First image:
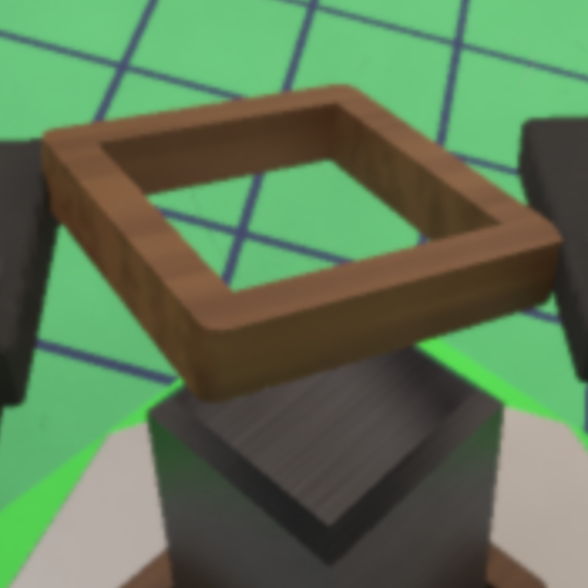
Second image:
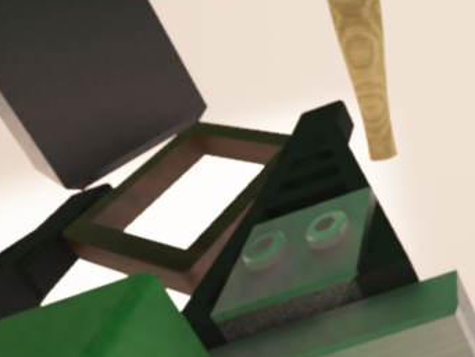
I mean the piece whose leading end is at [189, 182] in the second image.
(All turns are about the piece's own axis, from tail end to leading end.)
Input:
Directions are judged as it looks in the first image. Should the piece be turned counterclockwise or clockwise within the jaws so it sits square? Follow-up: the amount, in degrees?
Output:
Clockwise, 30 degrees
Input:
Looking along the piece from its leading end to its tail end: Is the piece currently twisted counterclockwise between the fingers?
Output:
No
